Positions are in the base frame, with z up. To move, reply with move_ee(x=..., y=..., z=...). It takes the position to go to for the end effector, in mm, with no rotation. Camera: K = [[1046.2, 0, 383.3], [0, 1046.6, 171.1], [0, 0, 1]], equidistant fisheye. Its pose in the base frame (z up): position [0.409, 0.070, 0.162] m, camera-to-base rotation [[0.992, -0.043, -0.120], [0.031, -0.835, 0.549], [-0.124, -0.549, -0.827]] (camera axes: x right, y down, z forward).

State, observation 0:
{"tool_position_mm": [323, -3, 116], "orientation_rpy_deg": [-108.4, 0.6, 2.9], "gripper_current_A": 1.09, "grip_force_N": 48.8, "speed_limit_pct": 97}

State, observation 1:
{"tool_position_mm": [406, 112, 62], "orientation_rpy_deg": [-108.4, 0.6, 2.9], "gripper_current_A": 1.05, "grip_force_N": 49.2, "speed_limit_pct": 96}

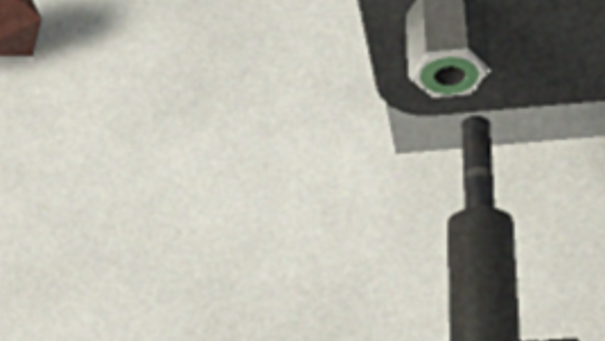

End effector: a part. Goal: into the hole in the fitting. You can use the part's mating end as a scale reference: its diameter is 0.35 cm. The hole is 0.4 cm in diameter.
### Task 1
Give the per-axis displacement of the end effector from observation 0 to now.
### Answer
[83, 115, -54]
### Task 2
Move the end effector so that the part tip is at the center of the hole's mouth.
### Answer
move_ee(x=403, y=119, z=62)
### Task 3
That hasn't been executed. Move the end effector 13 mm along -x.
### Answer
move_ee(x=393, y=112, z=62)
